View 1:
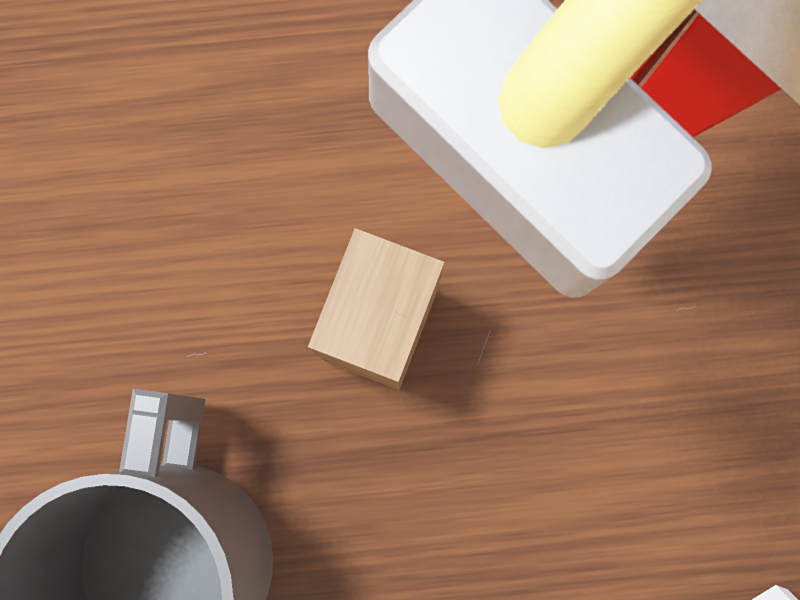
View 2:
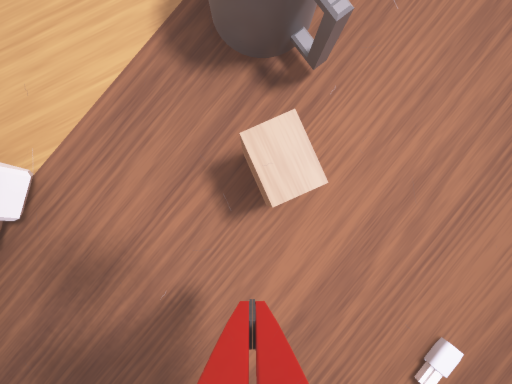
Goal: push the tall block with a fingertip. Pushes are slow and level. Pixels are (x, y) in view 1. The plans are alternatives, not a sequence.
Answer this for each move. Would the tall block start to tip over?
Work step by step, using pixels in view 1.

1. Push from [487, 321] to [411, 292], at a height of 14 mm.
Center of mass: [379, 316]
The push is 14 mm up, and the edge of the base is 20 mm past the center of mass.
Tipping takes table friction over about 1.4, and most tables have less.
Answer: No.

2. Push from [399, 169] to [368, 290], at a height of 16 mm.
Center of mass: [379, 316]
The push is 16 mm up, and the edge of the base is 25 mm past the center of mass.
Tipping takes table friction over about 1.6, and most tables have less.
Answer: No.
